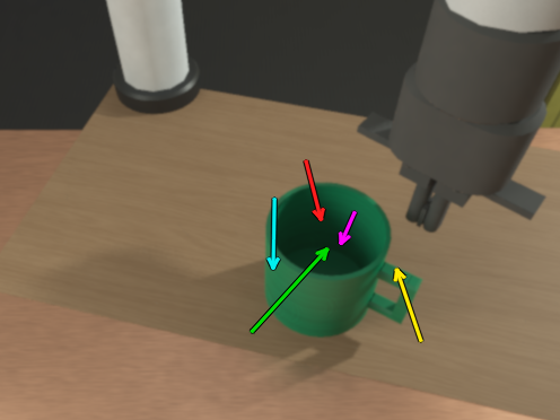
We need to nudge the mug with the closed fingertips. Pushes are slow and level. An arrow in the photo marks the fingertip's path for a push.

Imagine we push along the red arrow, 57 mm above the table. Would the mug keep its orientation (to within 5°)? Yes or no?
Yes
